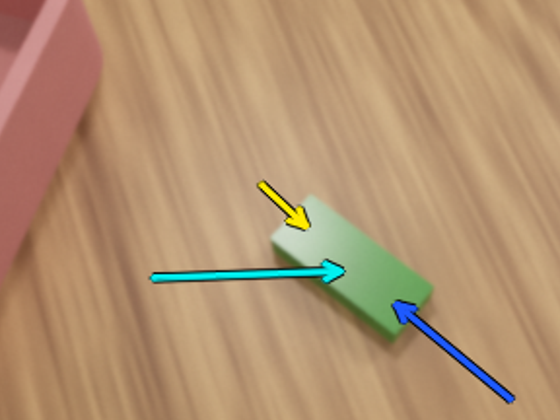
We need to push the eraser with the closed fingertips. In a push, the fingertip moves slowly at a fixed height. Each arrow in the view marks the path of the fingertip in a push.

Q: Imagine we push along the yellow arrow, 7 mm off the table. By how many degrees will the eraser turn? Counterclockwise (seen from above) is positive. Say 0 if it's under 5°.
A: 0
